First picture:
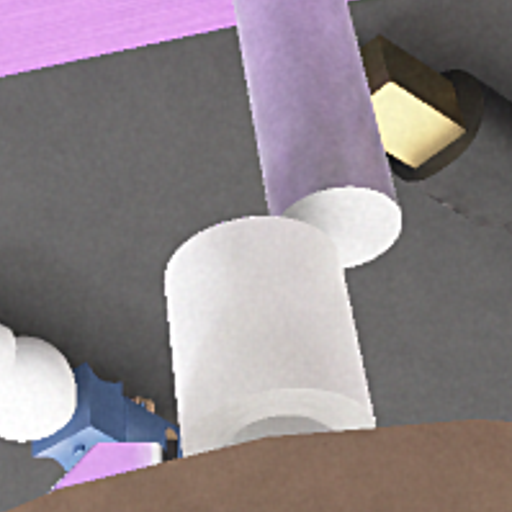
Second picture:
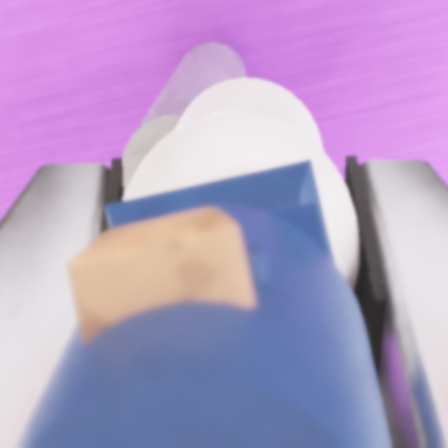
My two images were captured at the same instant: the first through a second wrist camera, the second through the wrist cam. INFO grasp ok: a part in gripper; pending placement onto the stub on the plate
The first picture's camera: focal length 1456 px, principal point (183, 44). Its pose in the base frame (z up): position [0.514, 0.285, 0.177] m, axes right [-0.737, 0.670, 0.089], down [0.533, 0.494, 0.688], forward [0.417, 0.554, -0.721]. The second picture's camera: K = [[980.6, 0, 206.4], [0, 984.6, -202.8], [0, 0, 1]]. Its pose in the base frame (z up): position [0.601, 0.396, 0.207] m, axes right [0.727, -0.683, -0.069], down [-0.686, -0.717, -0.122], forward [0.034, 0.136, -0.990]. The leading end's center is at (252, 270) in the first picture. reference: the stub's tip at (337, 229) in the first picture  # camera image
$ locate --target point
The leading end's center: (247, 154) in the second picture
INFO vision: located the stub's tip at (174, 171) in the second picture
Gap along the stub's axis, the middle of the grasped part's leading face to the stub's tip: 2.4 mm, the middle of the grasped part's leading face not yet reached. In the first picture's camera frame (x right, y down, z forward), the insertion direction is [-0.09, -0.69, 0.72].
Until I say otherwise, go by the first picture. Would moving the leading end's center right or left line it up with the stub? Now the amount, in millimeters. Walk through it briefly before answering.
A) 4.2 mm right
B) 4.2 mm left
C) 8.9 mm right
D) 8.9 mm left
Leading end at (252, 270), stub at (337, 229)
Gap along the axis ≈ 2.4 mm
Pushed straight on, it lands at (249, 251)
Its miss has a component of 90.5 px left
Scale that way ≈ 10.21 px/mm
Offset = 90.5 / 10.21 = 8.9 mm
Final answer: C
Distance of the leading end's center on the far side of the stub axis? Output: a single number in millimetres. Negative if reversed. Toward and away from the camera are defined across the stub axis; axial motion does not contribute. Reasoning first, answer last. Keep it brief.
The first picture: leading end at (252, 270), stub at (337, 229)
The second picture: leading end at (247, 154), stub at (174, 171)
Let g be the gap along the axis, d the offset away from the first picture's camera, and s the offset to the right in the first picture
s ≈ -8.9 mm
In the first picture it looks 2.3 mm out along the axis: 0.79 g + 0.61 d + 0.02 s = 2.3
In the second picture it looks -4.8 mm out along the axis: 0.26 g - 0.81 d + 0.52 s = -4.8
Solving: g = 2.4 mm, d = 1.0 mm
Final answer: 1.0
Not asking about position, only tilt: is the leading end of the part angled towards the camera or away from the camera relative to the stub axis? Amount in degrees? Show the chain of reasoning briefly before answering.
If it were straight, the part would be seen about 53° from end-on
It's seen about 53° from end-on
Its tail end leans 53 - 53 = 0°
Final answer: 0 degrees
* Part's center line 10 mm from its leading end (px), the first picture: (266, 357)
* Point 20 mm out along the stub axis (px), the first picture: (375, 407)
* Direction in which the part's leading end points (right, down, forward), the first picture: [-0.09, -0.69, 0.72]
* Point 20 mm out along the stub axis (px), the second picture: (153, 223)
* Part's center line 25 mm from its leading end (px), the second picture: (239, 221)
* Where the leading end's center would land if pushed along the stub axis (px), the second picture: (247, 149)
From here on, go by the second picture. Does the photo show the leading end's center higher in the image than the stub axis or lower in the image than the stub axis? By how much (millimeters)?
2.5 mm higher
